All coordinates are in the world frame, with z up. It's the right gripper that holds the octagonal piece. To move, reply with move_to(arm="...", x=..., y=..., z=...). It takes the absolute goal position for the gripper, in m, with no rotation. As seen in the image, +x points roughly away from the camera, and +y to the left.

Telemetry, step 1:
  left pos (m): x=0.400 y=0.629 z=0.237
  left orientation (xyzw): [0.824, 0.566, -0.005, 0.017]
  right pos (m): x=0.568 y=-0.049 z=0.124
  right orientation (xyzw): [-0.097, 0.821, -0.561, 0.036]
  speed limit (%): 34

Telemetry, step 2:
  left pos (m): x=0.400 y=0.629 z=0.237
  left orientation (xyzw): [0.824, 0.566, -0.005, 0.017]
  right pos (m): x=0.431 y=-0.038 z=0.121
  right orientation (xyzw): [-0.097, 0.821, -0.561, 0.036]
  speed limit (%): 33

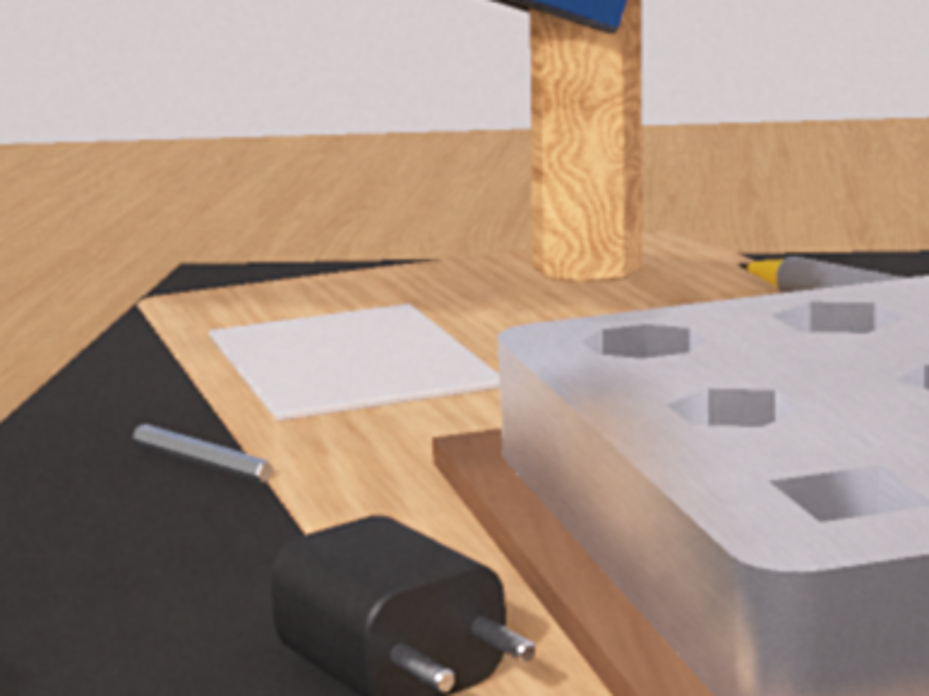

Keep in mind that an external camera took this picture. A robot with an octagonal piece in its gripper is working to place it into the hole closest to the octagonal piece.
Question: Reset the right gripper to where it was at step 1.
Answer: move_to(arm="right", x=0.568, y=-0.049, z=0.124)
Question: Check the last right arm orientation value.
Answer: [-0.097, 0.821, -0.561, 0.036]
